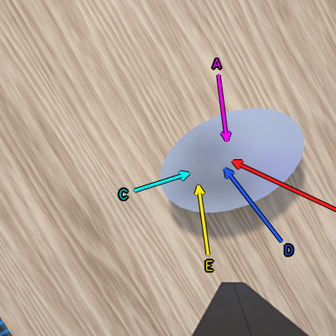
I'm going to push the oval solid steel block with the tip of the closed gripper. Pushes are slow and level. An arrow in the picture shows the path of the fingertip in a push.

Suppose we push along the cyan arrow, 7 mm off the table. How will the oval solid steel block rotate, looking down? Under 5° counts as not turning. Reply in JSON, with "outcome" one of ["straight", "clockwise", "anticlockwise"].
{"outcome": "straight"}
